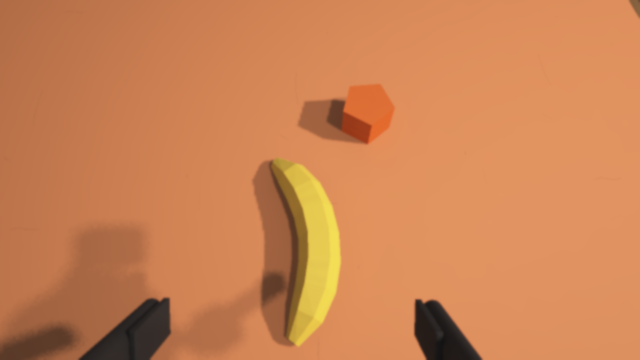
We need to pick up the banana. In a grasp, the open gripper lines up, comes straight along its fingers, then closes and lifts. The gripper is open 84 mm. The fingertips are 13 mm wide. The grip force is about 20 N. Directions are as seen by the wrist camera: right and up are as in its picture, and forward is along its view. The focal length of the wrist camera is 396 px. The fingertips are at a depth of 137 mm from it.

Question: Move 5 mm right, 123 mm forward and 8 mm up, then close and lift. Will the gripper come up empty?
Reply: Yes.
